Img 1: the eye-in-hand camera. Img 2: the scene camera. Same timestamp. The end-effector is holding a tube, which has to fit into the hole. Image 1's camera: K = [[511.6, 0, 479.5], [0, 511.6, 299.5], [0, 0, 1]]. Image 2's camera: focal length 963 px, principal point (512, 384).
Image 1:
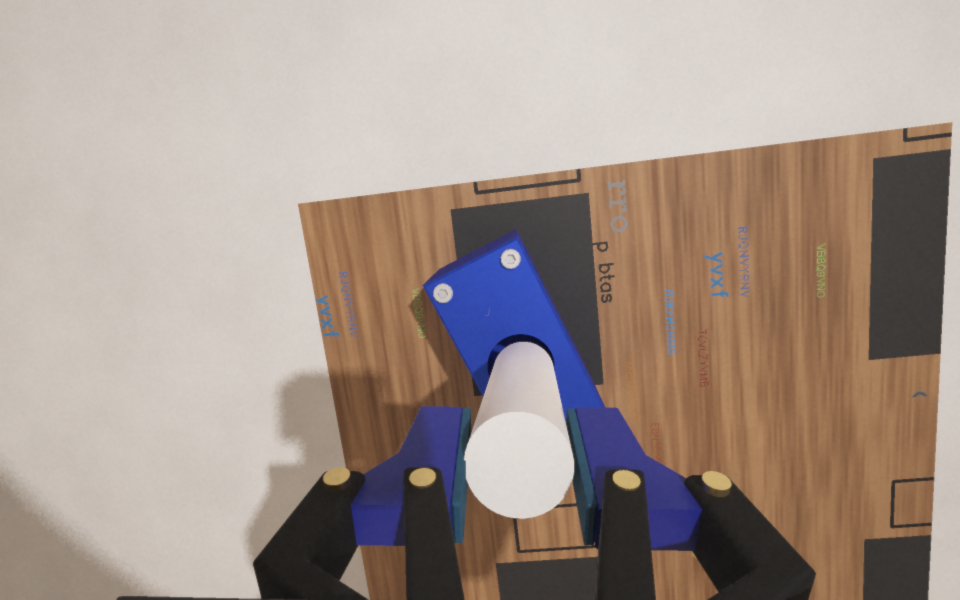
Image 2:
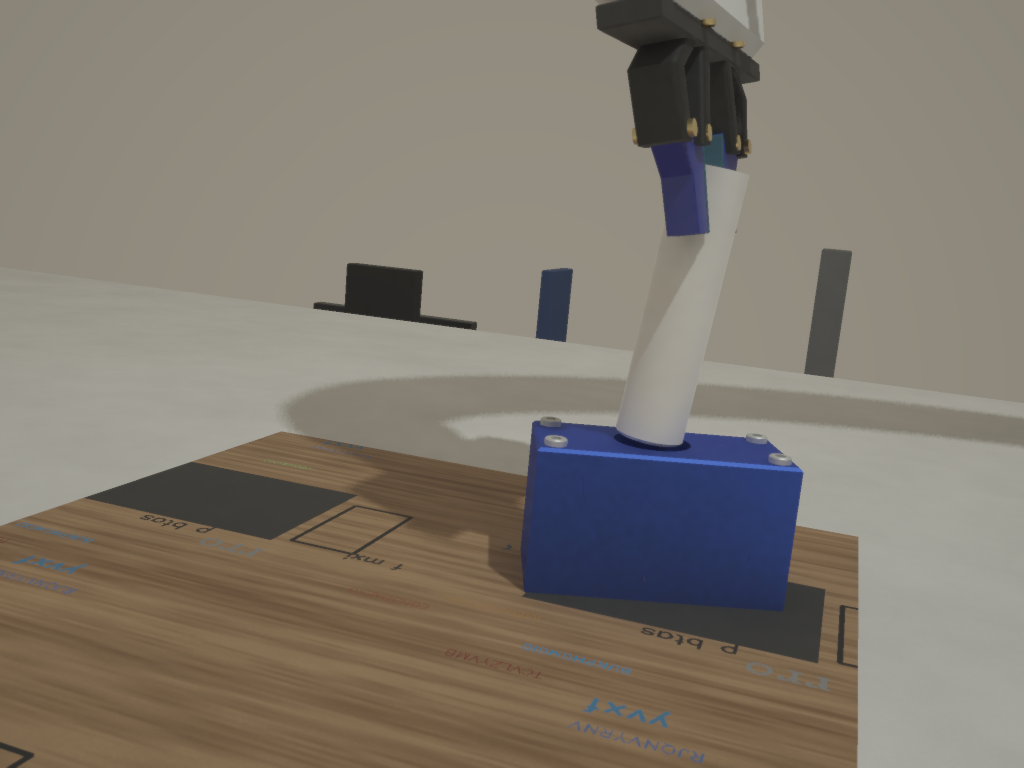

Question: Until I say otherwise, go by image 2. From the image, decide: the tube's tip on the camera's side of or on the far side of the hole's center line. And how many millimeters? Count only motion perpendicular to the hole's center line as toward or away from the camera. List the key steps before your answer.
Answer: Image 2: tip at (648, 437), hole at (652, 441)
Image 1: tip at (523, 370), hole at (520, 366)
Let g be the gap along the axis, d the offset away from image 2's camera, and s the offset to the right in image 2
s ≈ -1.3 mm
In image 2 it looks 1.1 mm out along the axis: 0.97 g + 0.22 d = 1.1
In image 1 it looks 0.8 mm across the axis (right is positive): -0.98 d - 0.22 s = 0.8
Solving: g = 1.3 mm, d = -0.5 mm
Answer: 0.5 mm to the camera's side

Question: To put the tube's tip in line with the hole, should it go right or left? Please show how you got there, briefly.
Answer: Tip at (648, 437), hole at (652, 441)
Gap along the axis ≈ 1.3 mm
Pushed straight in, it lands at (647, 441)
Its miss has a component of 4.3 px left
Scale that way ≈ 3.31 px/mm
Offset = 4.3 / 3.31 = 1.3 mm
Answer: Right

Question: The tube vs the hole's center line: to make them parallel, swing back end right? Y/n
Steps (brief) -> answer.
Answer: Tip at (648, 437)
50 mm back along its center line: (687, 276)
If it were straight, that would be at (667, 273)
The difference has a component of 20.4 px right
At about 3.43 px/mm, that's 20.4 / 3.43 = 5.9 mm
Its back end leans asin(5.9 / 50) = 7° that way, so its tip points left
Answer: No
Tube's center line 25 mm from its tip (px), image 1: (522, 389)
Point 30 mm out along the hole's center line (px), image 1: (523, 399)
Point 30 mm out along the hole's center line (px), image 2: (663, 344)
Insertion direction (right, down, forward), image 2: [-0.09, 0.98, 0.18]
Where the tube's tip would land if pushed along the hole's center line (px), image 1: (523, 369)
